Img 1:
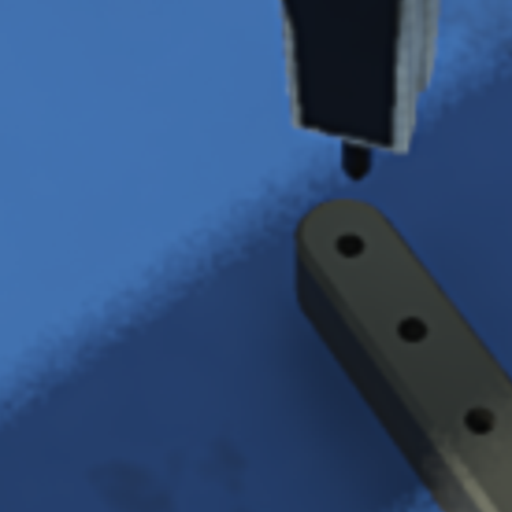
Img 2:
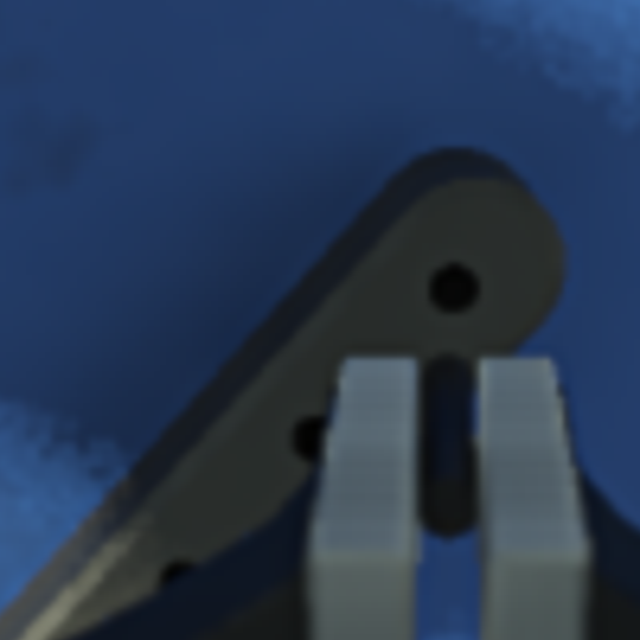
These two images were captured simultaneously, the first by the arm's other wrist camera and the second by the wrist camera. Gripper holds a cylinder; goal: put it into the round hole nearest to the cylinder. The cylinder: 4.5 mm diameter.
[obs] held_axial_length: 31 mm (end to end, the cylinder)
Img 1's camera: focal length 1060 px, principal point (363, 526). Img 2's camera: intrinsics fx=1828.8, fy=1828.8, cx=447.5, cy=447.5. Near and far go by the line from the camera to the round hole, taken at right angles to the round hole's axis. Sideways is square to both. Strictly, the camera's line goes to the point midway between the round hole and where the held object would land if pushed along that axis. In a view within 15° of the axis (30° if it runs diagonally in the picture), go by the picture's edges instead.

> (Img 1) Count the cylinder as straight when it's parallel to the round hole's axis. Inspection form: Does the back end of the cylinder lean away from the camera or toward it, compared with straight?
The back end leans 7° toward the camera.
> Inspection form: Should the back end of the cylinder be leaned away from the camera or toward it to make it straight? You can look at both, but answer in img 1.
The back end should be leaned 7° away from the camera.
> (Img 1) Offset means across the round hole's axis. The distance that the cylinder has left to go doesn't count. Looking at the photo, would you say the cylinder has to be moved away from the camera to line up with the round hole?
Yes
